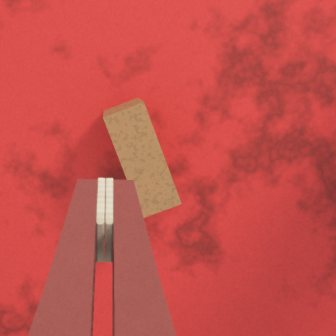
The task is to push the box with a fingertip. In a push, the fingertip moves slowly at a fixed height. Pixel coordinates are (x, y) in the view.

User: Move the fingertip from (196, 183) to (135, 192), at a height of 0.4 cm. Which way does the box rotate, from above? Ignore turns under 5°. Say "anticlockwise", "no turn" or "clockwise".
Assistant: clockwise
